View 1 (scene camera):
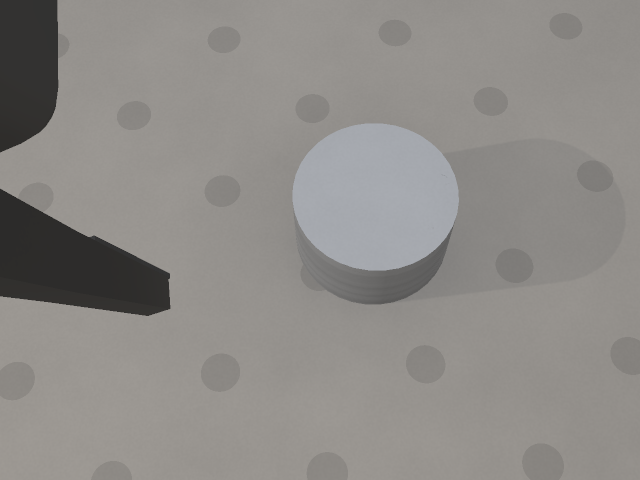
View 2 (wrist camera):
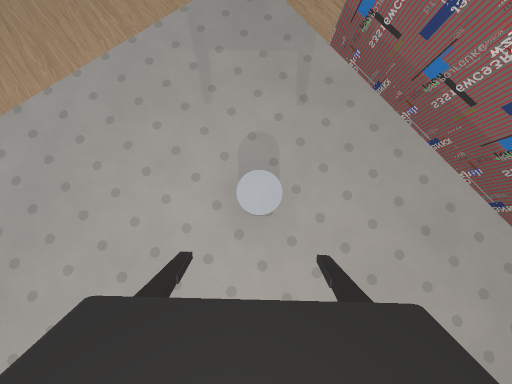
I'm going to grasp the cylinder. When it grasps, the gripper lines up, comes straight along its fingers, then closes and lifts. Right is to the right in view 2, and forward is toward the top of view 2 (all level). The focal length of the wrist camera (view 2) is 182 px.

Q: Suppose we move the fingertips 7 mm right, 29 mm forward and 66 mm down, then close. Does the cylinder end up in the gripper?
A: No.
